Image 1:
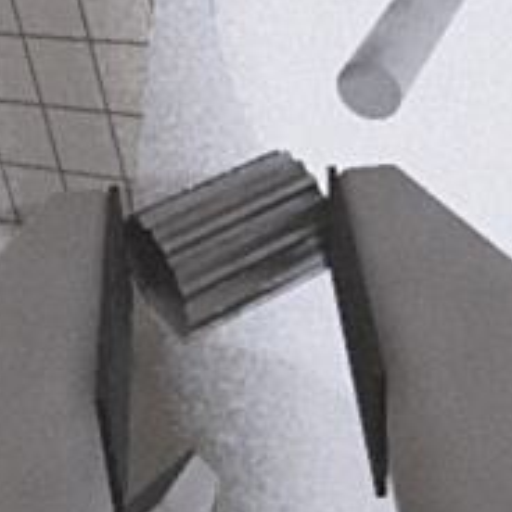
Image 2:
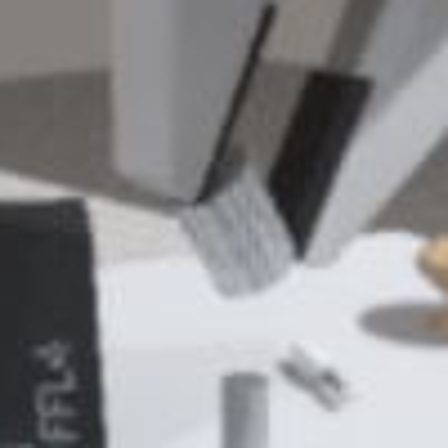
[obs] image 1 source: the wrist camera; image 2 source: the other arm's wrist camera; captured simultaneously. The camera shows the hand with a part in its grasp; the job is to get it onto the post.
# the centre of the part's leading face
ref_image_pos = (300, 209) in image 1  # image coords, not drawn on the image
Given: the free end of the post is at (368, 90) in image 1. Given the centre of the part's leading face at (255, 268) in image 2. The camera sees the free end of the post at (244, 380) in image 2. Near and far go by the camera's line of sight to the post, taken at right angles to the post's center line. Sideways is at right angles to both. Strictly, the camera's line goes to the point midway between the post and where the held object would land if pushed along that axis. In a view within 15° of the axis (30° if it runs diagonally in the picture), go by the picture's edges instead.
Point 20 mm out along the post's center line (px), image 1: (308, 181)
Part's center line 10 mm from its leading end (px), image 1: (226, 245)
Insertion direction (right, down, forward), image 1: [0.45, -0.44, 0.78]
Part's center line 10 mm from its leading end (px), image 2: (230, 220)
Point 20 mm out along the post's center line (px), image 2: (245, 268)
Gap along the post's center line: 20.8 mm
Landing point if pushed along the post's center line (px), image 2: (254, 386)
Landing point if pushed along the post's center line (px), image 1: (363, 113)
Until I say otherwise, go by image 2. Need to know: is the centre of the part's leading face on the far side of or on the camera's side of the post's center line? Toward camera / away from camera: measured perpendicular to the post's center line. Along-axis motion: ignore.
Camera's side
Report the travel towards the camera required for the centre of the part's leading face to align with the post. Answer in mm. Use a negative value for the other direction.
-3.2
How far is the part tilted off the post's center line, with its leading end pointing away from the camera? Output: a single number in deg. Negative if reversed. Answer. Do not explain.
22
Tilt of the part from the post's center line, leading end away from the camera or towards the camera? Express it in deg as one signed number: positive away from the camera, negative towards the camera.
22
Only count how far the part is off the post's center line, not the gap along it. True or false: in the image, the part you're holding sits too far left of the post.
False
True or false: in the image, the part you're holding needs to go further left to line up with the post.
True
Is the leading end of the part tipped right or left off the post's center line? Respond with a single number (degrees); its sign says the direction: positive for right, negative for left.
24
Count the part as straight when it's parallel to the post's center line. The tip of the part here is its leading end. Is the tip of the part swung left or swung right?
It's swung right.
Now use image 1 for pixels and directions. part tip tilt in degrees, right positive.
27
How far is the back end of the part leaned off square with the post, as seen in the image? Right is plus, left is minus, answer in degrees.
-27°
